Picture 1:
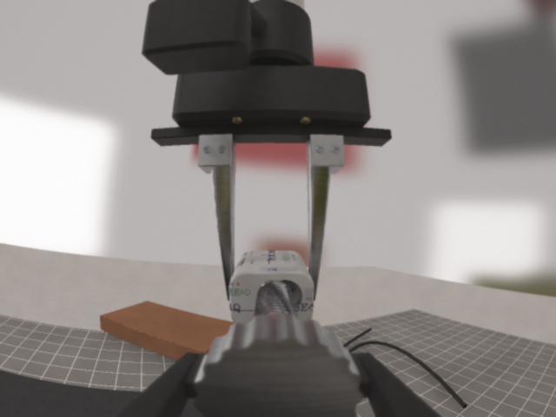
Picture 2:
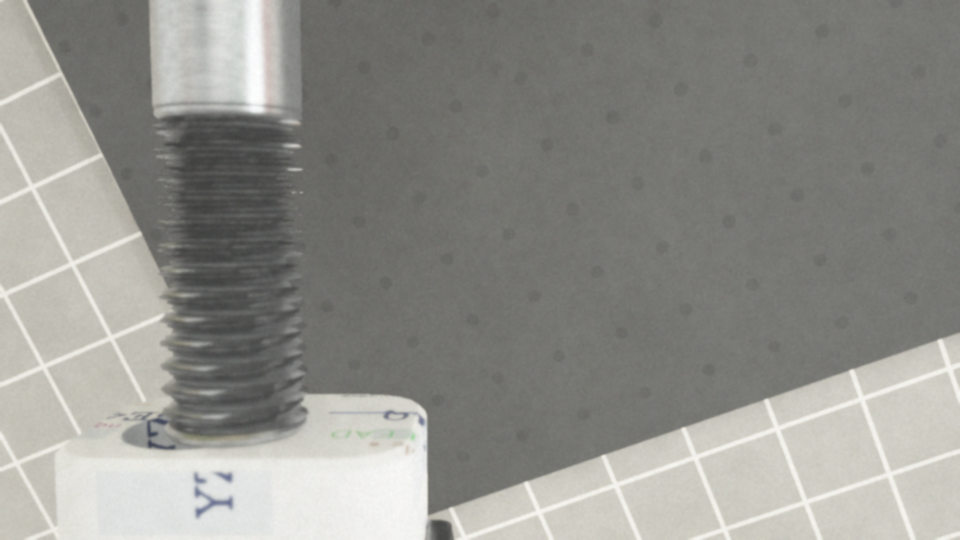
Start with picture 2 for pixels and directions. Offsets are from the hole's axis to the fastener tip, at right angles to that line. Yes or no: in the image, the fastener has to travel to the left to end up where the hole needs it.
Yes
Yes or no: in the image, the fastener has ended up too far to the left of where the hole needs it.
No
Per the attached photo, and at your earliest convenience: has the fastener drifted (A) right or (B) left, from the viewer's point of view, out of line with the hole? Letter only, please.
A
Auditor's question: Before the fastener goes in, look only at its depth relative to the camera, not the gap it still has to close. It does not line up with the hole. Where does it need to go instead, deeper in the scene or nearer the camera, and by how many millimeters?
Deeper in the scene, 2.2 mm
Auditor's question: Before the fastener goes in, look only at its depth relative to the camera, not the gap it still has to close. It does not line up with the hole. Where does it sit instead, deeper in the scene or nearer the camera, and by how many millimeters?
Nearer the camera, 2.2 mm
